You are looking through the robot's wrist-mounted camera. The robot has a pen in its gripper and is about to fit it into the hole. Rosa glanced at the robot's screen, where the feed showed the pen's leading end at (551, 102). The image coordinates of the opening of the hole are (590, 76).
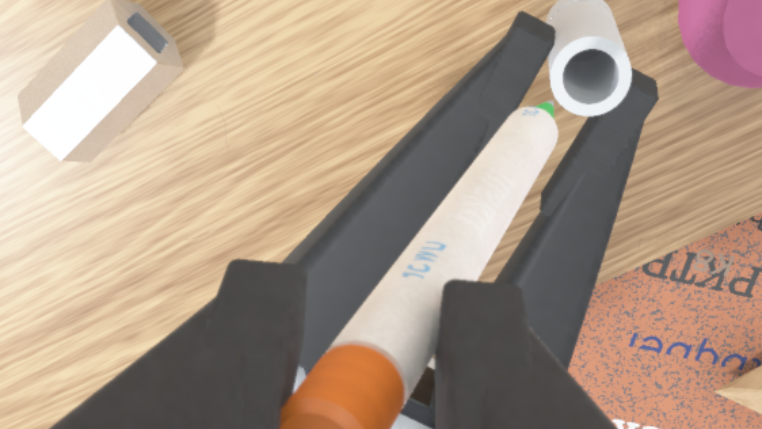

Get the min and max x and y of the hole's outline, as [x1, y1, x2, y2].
[562, 49, 618, 104]

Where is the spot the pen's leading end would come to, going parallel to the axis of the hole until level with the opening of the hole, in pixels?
(550, 96)

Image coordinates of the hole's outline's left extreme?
(562, 82)

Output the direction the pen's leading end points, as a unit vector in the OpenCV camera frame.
[0.29, -0.41, 0.86]

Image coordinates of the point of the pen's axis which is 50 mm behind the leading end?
(501, 175)

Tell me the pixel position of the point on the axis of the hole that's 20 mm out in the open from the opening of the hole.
(596, 104)

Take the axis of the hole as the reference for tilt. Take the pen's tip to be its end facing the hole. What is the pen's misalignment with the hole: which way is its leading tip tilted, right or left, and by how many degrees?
Right, 10 degrees

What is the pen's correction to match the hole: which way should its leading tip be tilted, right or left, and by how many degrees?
Left, 10 degrees

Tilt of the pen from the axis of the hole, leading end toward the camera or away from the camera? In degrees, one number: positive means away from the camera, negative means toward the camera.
+4

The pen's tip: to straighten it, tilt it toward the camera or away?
Toward, by 4°.

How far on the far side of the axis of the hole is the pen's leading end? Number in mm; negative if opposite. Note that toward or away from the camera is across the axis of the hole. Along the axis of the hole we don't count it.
+2.3

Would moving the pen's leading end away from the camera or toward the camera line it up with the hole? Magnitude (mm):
toward, 2.3 mm
